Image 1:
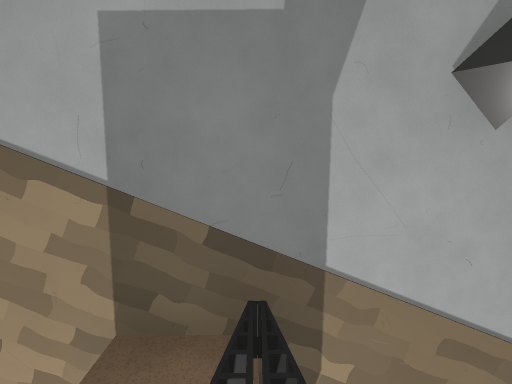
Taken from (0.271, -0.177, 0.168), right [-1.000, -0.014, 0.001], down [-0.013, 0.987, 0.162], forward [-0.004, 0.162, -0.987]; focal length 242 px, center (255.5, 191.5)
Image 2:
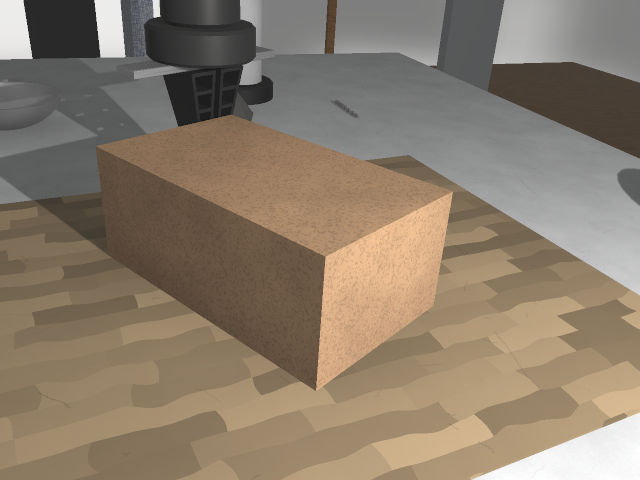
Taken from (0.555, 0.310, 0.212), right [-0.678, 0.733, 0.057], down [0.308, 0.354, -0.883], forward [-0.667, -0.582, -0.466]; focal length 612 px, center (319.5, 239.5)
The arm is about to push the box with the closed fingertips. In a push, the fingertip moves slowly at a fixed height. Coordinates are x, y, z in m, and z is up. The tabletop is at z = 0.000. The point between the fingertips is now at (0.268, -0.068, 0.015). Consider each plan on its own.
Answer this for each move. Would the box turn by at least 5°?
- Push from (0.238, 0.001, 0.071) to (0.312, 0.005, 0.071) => Yes
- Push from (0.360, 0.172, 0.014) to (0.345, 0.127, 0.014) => No
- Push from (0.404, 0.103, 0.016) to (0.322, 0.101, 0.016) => Yes
